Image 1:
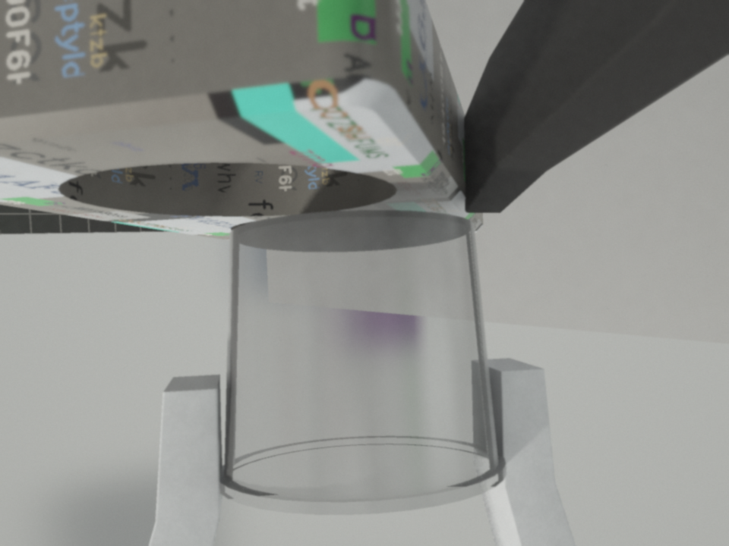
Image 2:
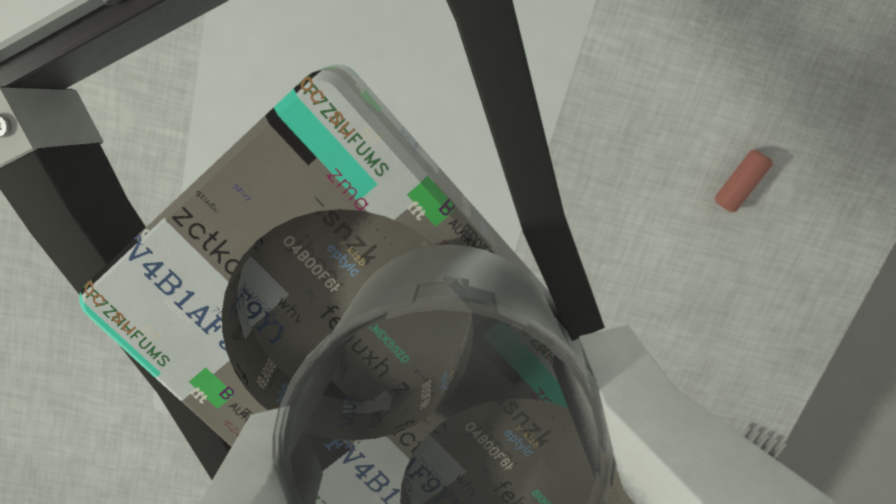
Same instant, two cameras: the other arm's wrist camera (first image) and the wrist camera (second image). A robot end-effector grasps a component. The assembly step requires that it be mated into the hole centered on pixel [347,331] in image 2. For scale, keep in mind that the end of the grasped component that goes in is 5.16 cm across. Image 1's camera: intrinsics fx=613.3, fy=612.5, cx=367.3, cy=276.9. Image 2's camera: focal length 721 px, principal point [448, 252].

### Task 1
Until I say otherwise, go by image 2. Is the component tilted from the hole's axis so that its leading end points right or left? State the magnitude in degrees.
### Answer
Right, 1°
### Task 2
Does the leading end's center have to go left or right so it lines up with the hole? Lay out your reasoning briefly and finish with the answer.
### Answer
Leading end at [449, 349], hole at [347, 331]
Gap along the axis ≈ 6.6 mm
Pushed straight in, it lands at [450, 337]
Its miss has a component of 102.2 px right
Scale that way ≈ 4.05 px/mm
Offset = 102.2 / 4.05 = 25.2 mm
Answer: Left
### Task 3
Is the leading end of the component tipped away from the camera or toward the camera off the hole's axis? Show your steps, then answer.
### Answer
Leading end at [449, 349]
50 mm back along its center line: [442, 462]
If it were straight, that would be at [447, 475]
The difference has a component of 12.6 px toward the camera
At about 5.0 px/mm, that's 12.6 / 5.0 = 2.5 mm
Its rear end leans asin(2.5 / 50) = 3° that way, so its leading end points away from the camera
Answer: Away
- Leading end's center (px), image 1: [352, 233]
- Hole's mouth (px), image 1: [237, 196]
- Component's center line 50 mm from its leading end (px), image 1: [361, 470]
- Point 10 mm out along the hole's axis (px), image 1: [238, 247]
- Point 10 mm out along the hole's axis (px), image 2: [341, 348]
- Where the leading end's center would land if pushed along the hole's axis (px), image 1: [351, 202]
